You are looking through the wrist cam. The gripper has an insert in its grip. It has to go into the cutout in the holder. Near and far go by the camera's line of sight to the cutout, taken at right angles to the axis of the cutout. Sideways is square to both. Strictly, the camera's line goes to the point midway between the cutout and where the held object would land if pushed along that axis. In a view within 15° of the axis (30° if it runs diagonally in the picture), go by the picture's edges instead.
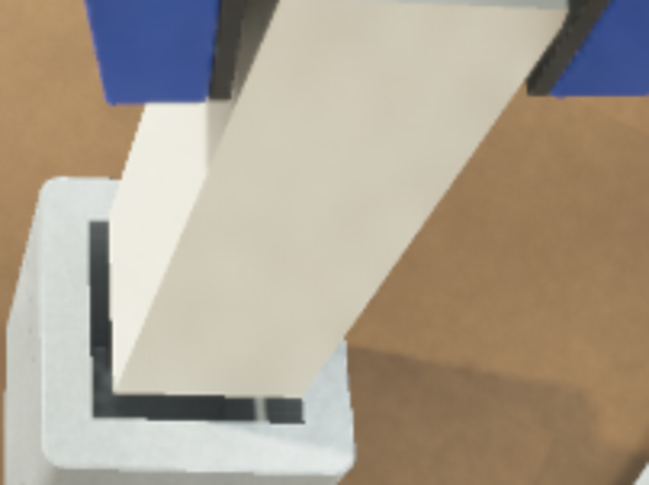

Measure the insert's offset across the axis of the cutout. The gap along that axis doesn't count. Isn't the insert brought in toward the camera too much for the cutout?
No
